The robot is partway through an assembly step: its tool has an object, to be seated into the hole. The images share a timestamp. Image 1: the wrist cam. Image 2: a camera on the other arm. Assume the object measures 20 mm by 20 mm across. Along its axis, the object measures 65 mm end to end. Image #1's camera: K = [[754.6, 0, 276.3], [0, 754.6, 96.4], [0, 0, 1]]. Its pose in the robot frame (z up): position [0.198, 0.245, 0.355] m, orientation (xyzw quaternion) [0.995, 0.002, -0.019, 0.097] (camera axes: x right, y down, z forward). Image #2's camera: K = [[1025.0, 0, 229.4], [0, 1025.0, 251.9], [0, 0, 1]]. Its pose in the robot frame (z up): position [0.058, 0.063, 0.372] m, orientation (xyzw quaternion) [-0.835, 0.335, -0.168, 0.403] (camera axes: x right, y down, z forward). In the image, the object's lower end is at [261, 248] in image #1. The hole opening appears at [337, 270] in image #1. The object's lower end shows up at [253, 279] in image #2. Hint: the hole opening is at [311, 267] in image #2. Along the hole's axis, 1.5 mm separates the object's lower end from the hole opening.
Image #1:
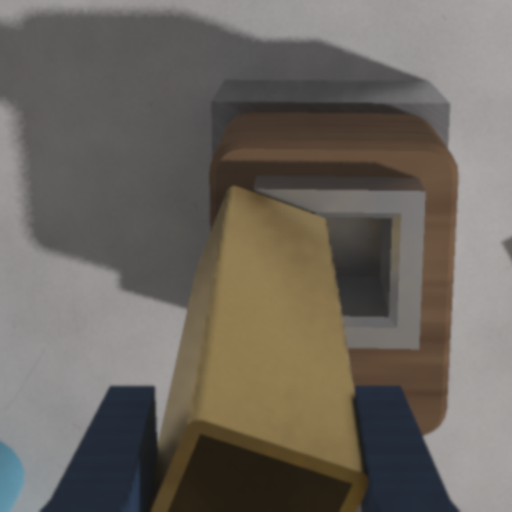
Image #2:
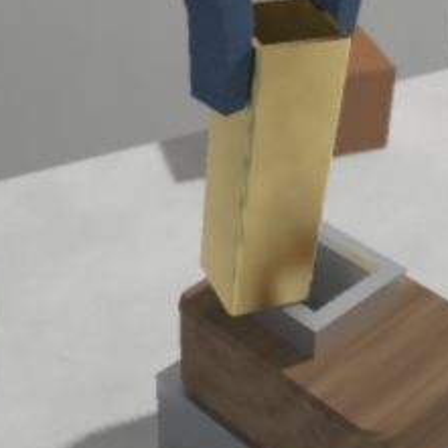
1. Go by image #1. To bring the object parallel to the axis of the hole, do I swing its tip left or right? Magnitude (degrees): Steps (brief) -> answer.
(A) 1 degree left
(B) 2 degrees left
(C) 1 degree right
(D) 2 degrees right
Tip at [261, 248]
50 mm back along its center line: [253, 424]
If it were straight, that would be at [237, 405]
The difference has a component of 16.0 px right
At about 8.03 px/mm, that's 16.0 / 8.03 = 2.0 mm
Its back end leans asin(2.0 / 50) = 2° that way, so its tip points left
Answer: D

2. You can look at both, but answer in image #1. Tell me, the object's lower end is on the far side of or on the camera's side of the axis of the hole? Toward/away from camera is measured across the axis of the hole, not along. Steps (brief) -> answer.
Image #1: tip at [261, 248], hole at [337, 270]
Image #2: tip at [253, 279], hole at [311, 267]
Let g be the gap along the axis, d the offset away from image #1's camera, and s the offset to the right in image #1
s ≈ -14.7 mm
In image #1 it looks -5.2 mm out along the axis: 0.41 g + 0.91 d + 0.11 s = -5.2
In image #2 it looks -3.9 mm out along the axis: 0.78 g - 0.41 d + 0.48 s = -3.9
Solving: g = 1.6 mm, d = -4.7 mm
Answer: Camera's side

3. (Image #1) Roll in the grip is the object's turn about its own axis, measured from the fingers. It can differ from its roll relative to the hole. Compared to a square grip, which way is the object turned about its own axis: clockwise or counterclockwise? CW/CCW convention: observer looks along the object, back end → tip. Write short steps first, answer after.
Across its tip, its midline runs from [211, 230] to [310, 265]
Square in the fingers, that would run from [208, 248] to [314, 248]
So it's rolled about 21° clockwise
Answer: Clockwise

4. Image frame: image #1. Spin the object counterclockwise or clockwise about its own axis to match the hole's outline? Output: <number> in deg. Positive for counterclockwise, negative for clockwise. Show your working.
Across its tip, its midline runs from [211, 230] to [310, 265]
Matched to the hole, that would run from [208, 248] to [314, 248]
So it's rolled about 21° clockwise
Answer: 21

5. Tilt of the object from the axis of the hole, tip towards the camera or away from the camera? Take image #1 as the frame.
Towards

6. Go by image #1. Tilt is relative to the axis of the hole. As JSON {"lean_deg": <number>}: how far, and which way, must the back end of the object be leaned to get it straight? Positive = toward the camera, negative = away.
{"lean_deg": 3}

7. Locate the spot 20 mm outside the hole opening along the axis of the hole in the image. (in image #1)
[342, 321]

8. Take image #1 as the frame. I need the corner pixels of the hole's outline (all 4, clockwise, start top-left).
[284, 219], [393, 220], [389, 320], [284, 318]

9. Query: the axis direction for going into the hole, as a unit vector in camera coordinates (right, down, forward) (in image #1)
[0.04, -0.19, 0.98]

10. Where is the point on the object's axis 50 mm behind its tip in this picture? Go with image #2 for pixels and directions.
[275, 90]

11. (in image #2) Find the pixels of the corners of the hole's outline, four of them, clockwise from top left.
[250, 266], [308, 230], [372, 268], [314, 307]

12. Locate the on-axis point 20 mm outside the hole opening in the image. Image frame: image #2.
[316, 198]

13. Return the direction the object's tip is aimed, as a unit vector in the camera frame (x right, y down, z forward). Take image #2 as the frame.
[-0.07, 0.78, 0.63]

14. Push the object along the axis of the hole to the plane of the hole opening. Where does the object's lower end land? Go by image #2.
[253, 284]

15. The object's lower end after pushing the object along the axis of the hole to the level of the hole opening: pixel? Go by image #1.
[261, 245]

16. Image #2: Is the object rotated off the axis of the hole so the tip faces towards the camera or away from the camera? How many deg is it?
0 degrees
